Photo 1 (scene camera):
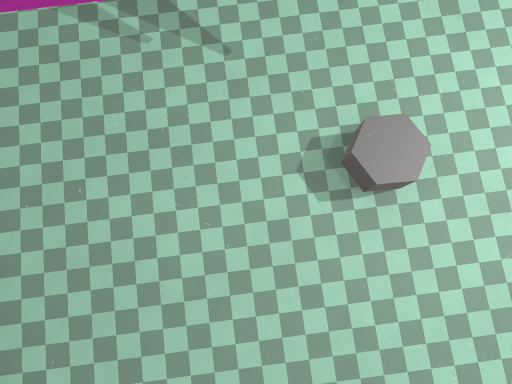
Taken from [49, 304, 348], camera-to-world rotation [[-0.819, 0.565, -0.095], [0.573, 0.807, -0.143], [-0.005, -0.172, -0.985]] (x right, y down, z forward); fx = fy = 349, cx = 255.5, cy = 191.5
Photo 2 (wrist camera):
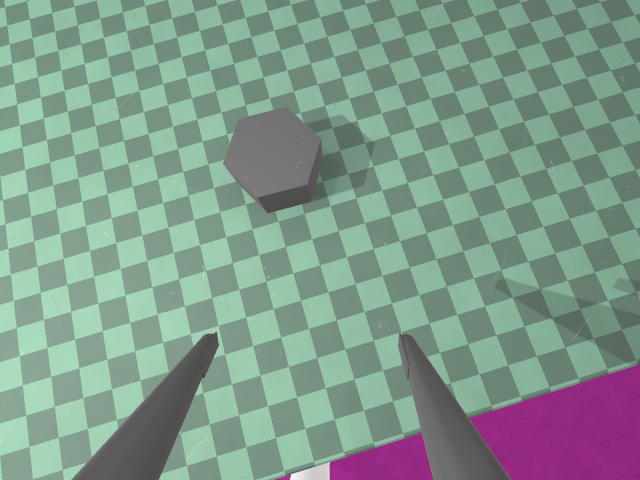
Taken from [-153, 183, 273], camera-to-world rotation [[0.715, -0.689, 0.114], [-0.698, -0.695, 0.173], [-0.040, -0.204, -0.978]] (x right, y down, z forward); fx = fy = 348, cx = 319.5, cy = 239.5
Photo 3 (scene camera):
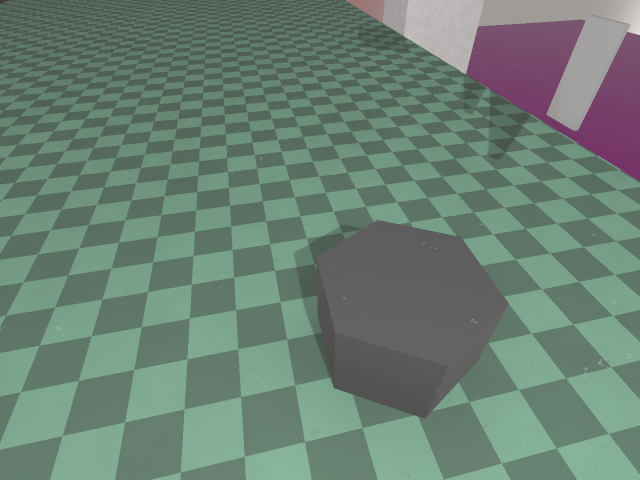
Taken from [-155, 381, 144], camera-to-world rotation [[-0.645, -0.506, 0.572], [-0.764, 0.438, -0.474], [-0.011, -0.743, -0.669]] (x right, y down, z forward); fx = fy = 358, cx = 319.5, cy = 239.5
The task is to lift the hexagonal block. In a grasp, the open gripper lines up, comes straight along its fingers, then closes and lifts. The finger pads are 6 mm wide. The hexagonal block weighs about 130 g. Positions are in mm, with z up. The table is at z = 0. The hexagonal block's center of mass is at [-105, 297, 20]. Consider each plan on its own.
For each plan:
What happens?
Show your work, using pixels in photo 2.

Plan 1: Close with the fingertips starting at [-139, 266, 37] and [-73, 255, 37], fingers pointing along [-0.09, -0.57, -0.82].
Open fingertips: [266, 212] and [343, 161]
Their height above the table: 37 mm
Way in: clear.
The fingers overlap it by 6 mm from their tips.
They meet a corner or a slope.
That's too steep for friction to hold.
Answer: It slips out as the fingers close.

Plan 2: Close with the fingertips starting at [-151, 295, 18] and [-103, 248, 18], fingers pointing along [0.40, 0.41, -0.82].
Open fingertips: [234, 204] and [321, 203]
Their height above the table: 18 mm
Way in: clear.
The fingers overlap it by 7 mm from their tips.
They only catch its edge, so the first finger pushes it aside.
Answer: A finger catches its edge, and pushes it aside.
